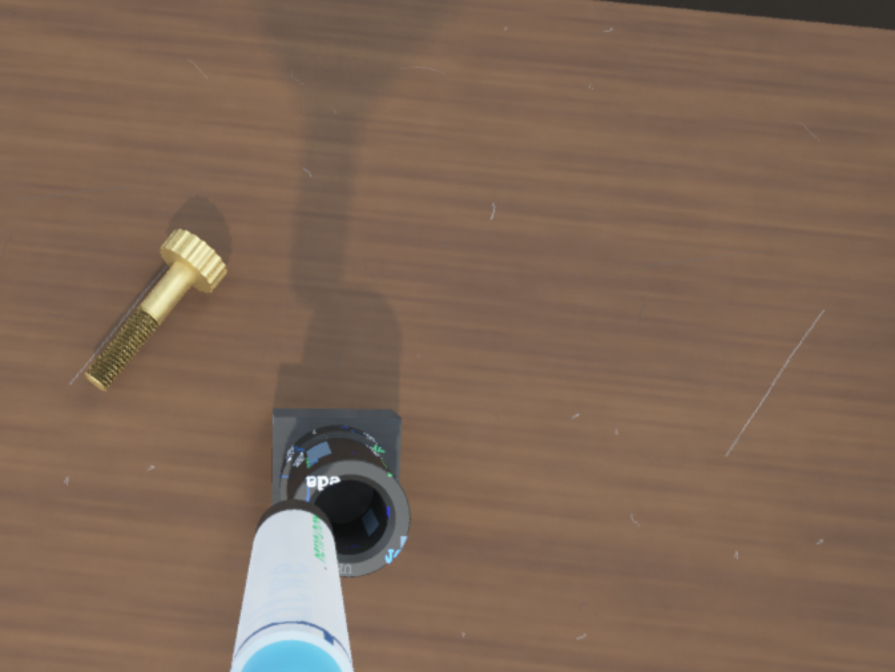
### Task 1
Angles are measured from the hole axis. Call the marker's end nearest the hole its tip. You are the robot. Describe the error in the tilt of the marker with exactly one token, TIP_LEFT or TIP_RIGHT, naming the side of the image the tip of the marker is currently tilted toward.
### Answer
TIP_RIGHT

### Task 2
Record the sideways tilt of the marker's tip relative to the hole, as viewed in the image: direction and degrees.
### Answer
Right, 2°

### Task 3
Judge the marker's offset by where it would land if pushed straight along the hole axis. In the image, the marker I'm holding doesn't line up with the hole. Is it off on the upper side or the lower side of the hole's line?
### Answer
upper

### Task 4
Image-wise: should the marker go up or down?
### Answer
Down

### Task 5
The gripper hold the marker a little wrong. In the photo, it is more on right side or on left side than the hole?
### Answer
Left side

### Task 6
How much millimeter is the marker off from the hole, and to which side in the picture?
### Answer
16.5 mm to the left
